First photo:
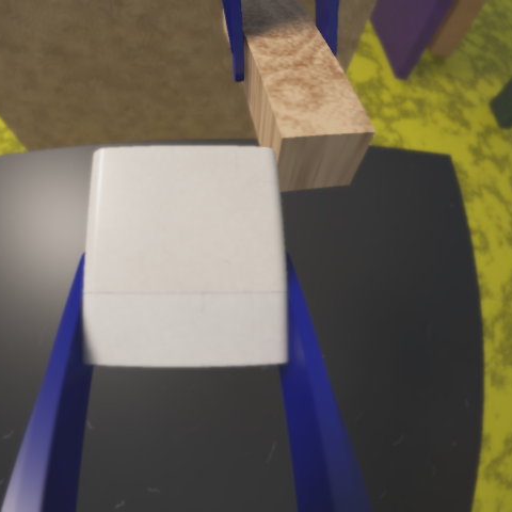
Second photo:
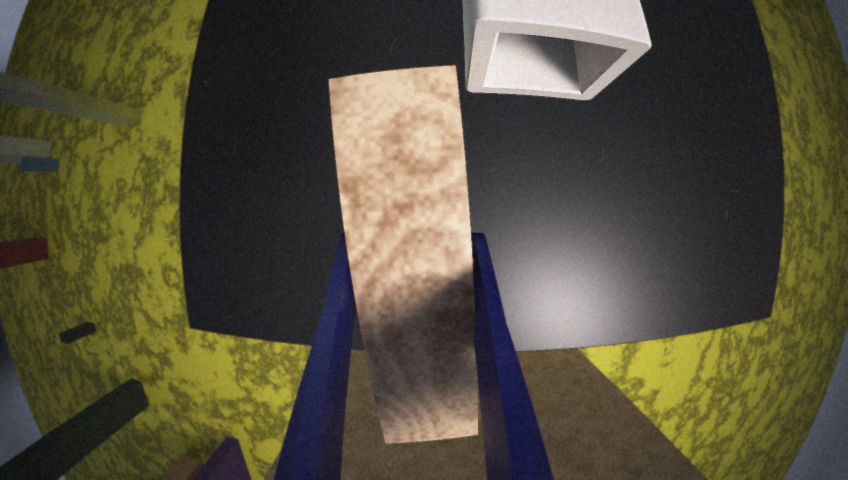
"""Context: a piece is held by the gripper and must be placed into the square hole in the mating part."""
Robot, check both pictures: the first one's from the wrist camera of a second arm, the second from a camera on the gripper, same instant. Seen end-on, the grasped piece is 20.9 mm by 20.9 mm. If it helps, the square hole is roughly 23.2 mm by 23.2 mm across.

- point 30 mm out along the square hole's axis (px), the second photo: (555, 215)
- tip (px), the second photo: (394, 85)
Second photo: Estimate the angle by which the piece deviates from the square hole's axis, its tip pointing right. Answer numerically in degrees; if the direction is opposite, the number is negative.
-4
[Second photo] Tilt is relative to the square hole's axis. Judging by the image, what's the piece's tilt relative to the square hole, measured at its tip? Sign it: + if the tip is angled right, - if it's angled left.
-4°
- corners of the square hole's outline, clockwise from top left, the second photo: (499, 34), (623, 50), (580, 93), (485, 86)
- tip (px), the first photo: (320, 164)
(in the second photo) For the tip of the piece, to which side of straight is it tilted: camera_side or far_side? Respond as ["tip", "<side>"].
["tip", "camera_side"]
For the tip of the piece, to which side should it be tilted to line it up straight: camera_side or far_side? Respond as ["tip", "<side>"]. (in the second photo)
["tip", "far_side"]
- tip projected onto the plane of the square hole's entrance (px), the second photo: (395, 62)
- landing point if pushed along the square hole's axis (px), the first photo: (323, 184)
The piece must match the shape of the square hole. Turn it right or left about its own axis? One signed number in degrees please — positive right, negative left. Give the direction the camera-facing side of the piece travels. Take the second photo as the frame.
-6
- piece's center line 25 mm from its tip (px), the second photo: (407, 212)
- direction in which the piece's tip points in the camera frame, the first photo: [0.09, 0.92, -0.37]
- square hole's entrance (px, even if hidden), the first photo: (184, 183)
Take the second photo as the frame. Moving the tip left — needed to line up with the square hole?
no
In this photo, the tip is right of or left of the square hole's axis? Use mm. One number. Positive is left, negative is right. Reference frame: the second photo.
30.4
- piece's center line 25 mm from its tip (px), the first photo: (292, 89)
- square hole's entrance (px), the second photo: (548, 68)
